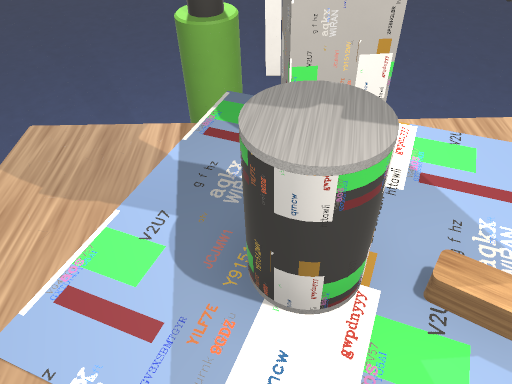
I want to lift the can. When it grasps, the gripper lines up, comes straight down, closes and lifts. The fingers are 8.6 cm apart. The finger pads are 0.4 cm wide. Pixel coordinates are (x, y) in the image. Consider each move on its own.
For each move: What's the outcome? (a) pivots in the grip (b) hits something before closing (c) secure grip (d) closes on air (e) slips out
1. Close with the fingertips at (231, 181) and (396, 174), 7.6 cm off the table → c
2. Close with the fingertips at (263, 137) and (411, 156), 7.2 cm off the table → e
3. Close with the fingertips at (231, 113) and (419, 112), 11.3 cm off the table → d
